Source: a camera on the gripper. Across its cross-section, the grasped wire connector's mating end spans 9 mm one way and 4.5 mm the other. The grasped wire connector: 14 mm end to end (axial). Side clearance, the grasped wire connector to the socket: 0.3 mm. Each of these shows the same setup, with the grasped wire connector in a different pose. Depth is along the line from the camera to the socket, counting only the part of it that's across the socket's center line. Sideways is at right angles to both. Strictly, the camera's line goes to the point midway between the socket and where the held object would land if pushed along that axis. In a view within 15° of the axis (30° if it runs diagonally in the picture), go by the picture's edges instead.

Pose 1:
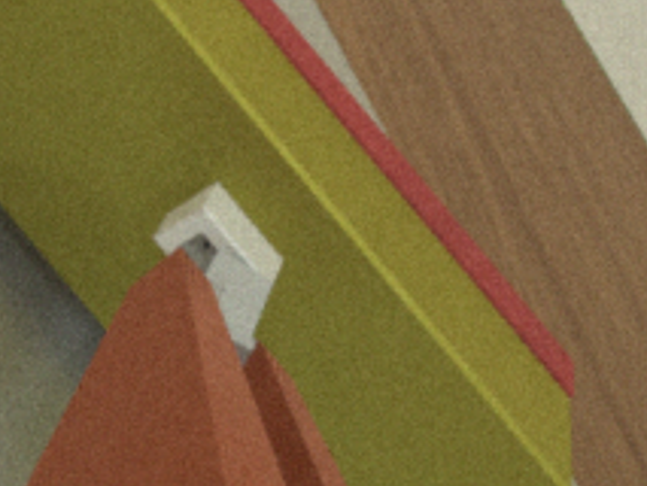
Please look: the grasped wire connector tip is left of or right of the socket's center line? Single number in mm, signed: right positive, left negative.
5
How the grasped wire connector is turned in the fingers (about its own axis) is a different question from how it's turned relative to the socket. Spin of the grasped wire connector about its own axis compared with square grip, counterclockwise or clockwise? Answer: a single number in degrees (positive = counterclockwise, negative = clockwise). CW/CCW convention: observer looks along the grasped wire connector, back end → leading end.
24
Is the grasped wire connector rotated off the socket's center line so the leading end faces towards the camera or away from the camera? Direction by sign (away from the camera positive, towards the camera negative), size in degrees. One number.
0
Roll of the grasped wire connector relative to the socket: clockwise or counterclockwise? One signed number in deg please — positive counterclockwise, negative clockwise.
24
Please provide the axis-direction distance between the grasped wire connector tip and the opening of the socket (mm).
1

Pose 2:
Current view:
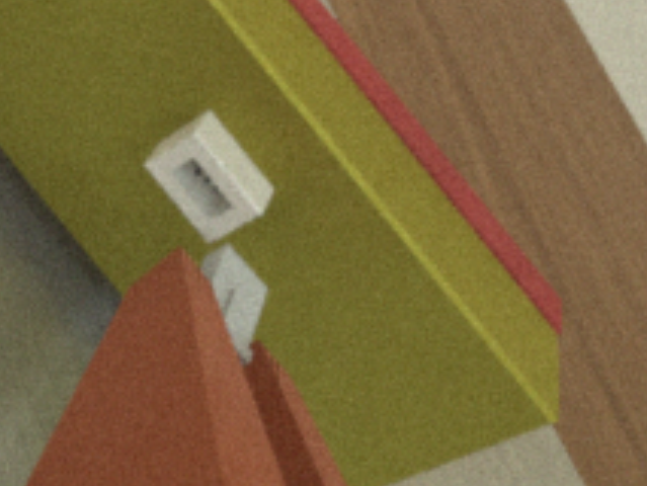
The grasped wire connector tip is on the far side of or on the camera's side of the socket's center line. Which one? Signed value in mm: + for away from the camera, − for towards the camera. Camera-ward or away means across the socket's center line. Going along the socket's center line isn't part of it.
7
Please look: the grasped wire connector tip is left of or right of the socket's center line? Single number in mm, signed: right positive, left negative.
10
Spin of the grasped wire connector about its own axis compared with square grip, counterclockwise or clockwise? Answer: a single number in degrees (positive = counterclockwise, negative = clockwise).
0
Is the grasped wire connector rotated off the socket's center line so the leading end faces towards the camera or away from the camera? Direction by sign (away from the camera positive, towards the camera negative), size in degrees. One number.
-1
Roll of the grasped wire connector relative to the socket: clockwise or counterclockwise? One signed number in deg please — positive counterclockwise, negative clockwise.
1
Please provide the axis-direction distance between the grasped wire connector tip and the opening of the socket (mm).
3

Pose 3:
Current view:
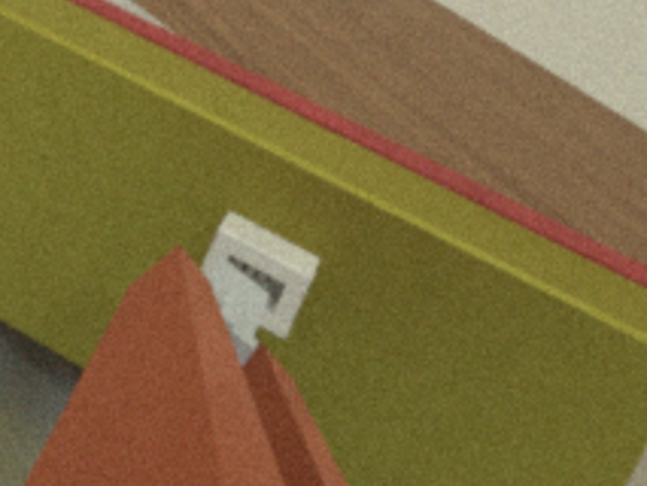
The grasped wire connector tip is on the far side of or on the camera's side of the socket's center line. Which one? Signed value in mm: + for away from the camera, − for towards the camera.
-1
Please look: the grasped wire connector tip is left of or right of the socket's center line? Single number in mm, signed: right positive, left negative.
-2
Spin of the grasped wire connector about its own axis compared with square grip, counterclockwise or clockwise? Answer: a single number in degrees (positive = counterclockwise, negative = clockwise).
16
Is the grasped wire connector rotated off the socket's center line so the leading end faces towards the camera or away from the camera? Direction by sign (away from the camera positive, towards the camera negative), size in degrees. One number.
-3
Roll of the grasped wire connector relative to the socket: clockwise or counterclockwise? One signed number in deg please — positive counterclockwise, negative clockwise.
-12
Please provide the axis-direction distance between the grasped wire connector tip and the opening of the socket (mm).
4

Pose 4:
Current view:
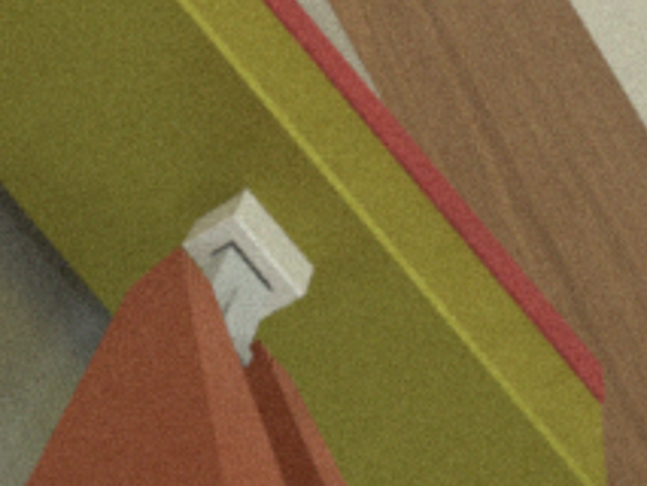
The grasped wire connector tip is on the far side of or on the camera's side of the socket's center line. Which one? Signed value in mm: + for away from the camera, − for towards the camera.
0
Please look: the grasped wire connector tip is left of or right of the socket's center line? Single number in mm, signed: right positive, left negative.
0
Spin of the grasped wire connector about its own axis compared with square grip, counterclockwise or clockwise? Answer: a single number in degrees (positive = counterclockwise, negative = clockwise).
0
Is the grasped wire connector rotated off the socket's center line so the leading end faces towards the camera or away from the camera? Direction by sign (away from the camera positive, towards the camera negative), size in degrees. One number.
0
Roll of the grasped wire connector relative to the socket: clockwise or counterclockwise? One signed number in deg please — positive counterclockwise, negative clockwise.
0
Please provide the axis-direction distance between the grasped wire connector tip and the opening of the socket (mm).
1

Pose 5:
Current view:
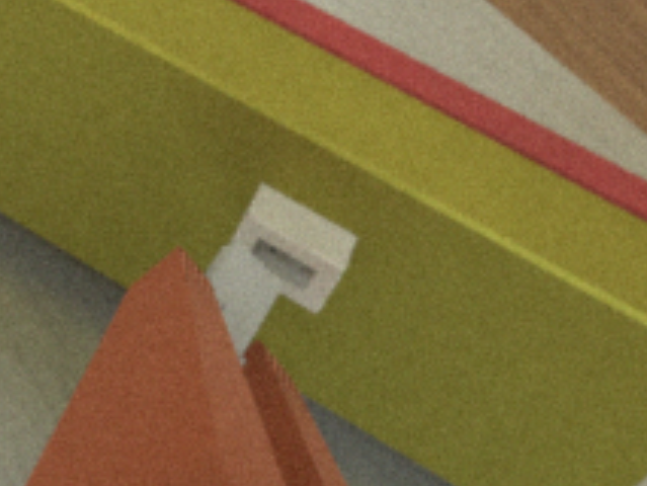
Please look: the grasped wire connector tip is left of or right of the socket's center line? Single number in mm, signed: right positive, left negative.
-4
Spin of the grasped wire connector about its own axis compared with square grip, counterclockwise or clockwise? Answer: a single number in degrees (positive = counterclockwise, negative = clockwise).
5
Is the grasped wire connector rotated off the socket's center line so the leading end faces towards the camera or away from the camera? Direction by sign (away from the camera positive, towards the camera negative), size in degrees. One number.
-15
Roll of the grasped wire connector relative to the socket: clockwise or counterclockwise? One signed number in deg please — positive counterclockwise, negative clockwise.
-19
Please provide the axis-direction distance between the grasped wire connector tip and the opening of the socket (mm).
2

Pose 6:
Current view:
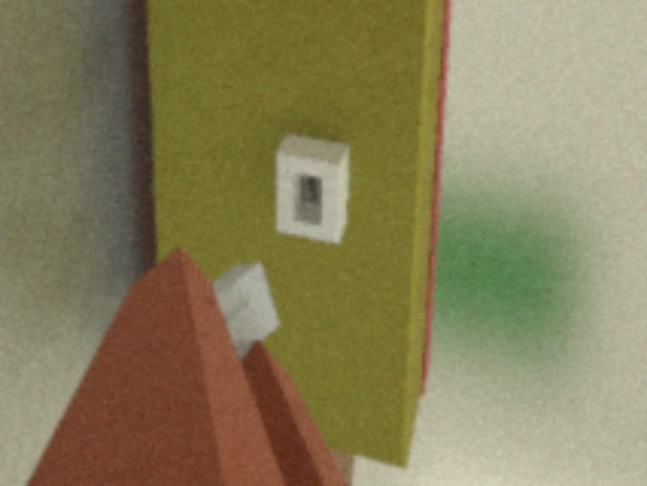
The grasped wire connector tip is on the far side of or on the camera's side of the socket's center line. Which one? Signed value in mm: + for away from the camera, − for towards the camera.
-1
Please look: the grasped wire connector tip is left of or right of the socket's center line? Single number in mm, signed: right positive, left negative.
-1
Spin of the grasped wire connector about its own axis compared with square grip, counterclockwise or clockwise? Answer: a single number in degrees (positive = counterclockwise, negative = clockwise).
-15
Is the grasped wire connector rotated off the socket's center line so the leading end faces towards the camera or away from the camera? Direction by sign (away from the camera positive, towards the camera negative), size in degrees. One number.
6
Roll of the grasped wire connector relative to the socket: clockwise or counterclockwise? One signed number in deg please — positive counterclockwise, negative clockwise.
26
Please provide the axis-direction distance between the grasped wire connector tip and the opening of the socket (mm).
26

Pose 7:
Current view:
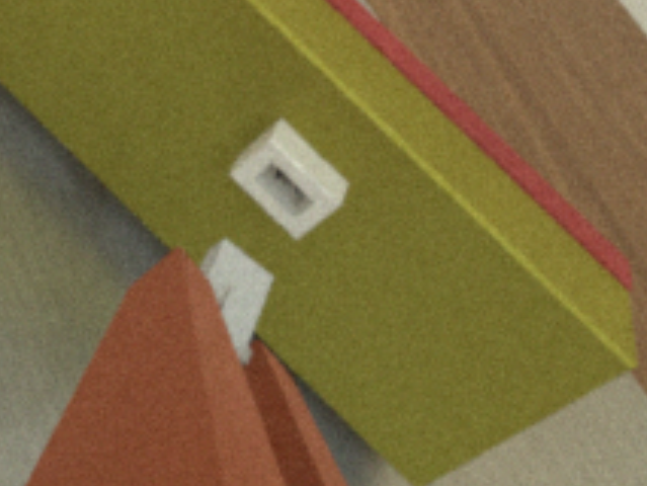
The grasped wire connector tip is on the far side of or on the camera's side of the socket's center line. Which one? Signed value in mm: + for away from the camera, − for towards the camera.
-1
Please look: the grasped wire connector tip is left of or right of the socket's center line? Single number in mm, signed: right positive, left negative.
-1
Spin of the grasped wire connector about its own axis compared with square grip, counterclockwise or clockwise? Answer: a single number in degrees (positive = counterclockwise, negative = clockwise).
7
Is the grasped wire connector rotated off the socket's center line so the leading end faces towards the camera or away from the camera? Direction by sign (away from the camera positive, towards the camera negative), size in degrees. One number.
-13
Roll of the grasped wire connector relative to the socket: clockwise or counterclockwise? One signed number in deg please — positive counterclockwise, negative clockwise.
1
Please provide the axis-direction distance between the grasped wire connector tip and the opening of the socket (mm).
21
